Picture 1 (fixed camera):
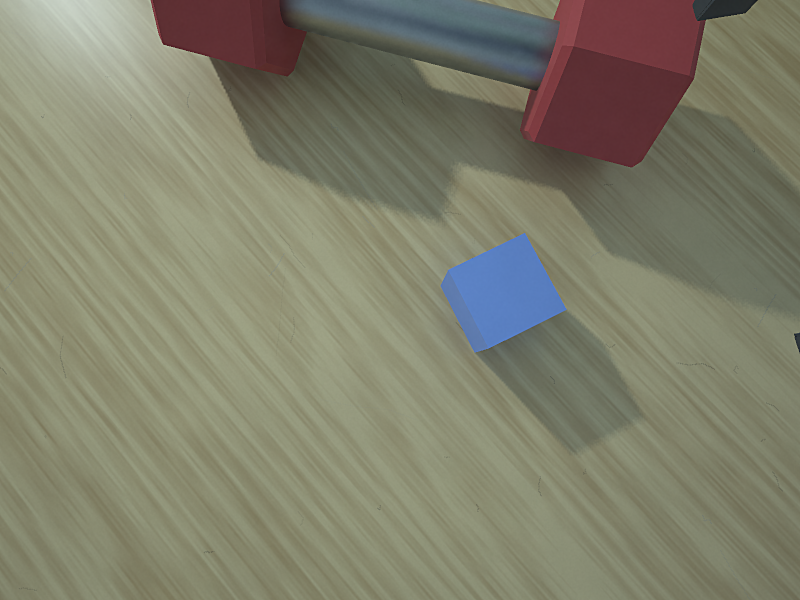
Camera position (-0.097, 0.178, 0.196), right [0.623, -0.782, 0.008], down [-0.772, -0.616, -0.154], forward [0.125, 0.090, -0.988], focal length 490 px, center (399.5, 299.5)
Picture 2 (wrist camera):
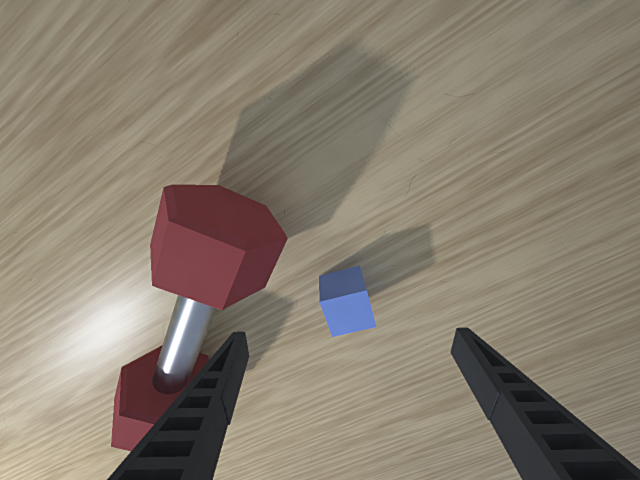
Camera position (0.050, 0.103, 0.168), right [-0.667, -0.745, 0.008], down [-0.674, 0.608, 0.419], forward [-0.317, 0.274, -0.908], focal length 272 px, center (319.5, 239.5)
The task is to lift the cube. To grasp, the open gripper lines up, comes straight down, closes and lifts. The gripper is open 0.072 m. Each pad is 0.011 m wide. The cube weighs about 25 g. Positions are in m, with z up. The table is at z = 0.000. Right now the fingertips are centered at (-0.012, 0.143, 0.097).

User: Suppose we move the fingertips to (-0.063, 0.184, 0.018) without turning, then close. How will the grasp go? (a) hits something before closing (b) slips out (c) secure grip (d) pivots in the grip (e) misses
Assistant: b

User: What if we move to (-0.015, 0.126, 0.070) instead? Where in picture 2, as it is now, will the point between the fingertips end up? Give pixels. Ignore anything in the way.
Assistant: (378, 278)

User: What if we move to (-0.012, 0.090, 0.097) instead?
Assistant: (490, 251)

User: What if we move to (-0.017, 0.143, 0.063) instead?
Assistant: (349, 293)

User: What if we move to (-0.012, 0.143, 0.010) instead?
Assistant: (335, 238)

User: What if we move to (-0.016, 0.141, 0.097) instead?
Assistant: (361, 345)

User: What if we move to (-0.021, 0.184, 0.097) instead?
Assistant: (286, 406)

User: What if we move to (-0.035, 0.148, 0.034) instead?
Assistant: (357, 287)
